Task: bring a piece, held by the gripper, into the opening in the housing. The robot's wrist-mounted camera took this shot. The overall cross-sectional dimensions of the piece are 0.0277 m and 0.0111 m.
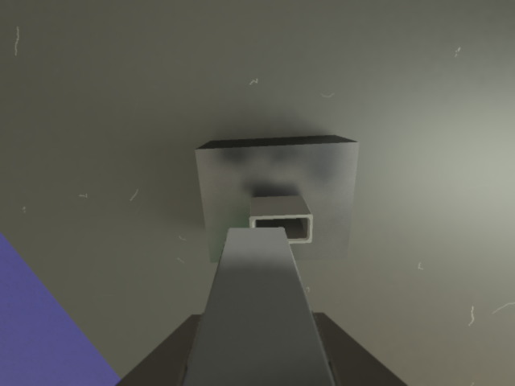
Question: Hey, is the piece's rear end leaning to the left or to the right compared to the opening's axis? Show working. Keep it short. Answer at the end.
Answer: Tip at (256, 238)
50 mm back along its center line: (257, 313)
If it were straight, that would be at (253, 326)
The difference has a component of 5.2 px to the right
At about 3.47 px/mm, that's 5.2 / 3.47 = 1.5 mm
Its rear end leans asin(1.5 / 50) = 2° that way, so its tip points to the left
Answer: Right
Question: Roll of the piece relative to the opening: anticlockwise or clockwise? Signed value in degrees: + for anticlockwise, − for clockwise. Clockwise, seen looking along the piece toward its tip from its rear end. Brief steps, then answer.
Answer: Across its tip, its midline runs from (228, 238) to (284, 237)
Matched to the opening, that would run from (228, 239) to (284, 236)
So it's rolled about 2° clockwise
Answer: -2
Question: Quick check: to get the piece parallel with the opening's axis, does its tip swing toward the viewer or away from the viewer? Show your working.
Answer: If it were straight, the piece would be seen about 31° from end-on
It's seen about 25° from end-on
Its rear end leans 31 - 25 = 6° toward the viewer, so its tip points away from the viewer
Answer: Toward
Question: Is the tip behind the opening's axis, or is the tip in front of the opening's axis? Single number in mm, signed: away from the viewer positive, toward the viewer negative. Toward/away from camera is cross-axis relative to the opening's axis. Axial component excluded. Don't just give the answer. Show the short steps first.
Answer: Tip at (256, 238), opening at (281, 229)
Gap along the axis ≈ 11.9 mm
Pushed straight in, it lands at (256, 226)
Its miss has a component of 4.8 px toward the viewer
Scale that way ≈ 1.63 px/mm
Offset = 4.8 / 1.63 = 2.9 mm
Answer: -2.9
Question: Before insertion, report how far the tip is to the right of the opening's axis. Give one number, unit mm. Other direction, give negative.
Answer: -13.2
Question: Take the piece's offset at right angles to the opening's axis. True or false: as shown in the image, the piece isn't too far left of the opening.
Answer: False
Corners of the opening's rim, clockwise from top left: (253, 220), (308, 218), (307, 239), (254, 240)
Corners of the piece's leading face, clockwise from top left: (227, 228), (284, 227), (284, 247), (228, 248)
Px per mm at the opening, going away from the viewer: 1.6
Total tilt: 6 deg
